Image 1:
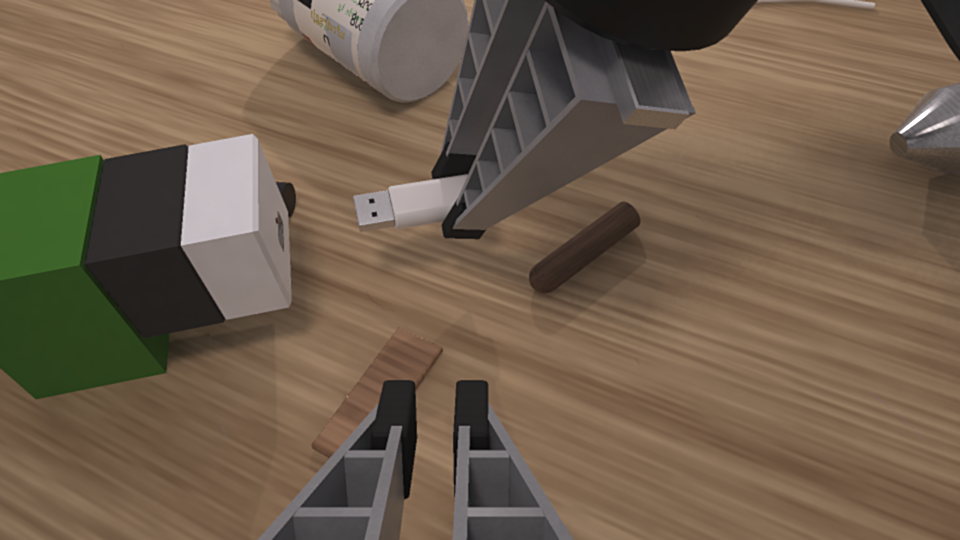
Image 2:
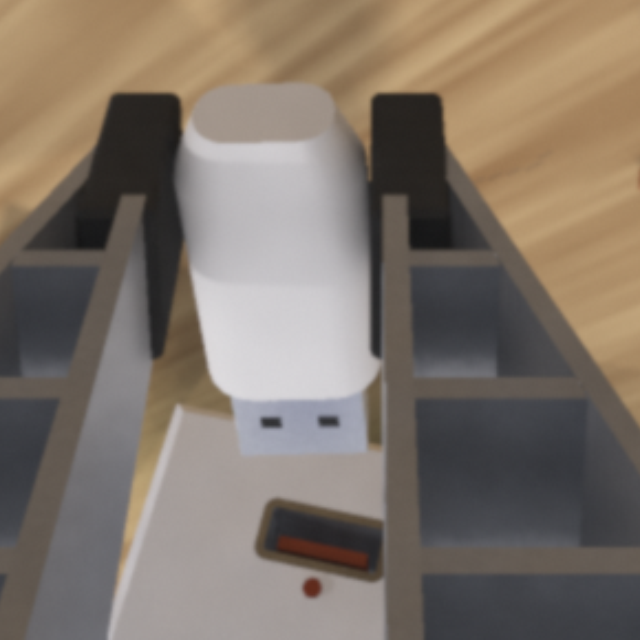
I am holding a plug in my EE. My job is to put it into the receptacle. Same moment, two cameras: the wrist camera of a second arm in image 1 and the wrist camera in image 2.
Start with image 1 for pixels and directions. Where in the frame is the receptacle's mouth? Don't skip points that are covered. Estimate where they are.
[280, 231]

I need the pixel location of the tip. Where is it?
[356, 213]

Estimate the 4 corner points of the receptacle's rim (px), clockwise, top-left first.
[278, 213], [282, 222], [283, 249], [279, 240]

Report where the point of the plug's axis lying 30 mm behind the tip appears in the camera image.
[444, 199]

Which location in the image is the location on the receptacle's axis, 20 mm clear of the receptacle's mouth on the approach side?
[340, 219]

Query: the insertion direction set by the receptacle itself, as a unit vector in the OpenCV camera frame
[-0.98, 0.19, -0.06]

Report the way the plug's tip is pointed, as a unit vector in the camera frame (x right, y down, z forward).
[-0.97, 0.17, -0.17]

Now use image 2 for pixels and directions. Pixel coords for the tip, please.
[305, 433]

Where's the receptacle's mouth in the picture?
[323, 539]

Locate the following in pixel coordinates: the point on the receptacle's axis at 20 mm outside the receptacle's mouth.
[316, 456]

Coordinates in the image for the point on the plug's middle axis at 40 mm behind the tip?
[269, 157]

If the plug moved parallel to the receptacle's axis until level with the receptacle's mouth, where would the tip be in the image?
[315, 542]

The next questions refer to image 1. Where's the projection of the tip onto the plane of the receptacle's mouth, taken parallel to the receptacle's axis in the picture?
[280, 228]

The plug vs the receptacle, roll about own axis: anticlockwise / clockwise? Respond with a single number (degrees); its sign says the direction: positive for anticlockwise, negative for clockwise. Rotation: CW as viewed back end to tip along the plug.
12

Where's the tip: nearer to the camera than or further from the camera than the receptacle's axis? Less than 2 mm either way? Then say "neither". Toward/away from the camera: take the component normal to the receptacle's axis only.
neither

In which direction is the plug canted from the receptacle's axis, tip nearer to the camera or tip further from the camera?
nearer

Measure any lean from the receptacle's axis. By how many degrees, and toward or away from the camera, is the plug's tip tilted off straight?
6 degrees, toward the camera.

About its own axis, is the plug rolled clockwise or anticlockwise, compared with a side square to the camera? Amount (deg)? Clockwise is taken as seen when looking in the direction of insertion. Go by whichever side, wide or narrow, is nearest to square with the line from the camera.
clockwise, 32 degrees

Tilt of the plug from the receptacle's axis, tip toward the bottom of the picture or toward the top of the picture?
up

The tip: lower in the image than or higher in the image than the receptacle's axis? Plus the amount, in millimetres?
higher, 0.9 mm

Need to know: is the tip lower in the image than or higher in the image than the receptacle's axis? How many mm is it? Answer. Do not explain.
higher, 0.9 mm
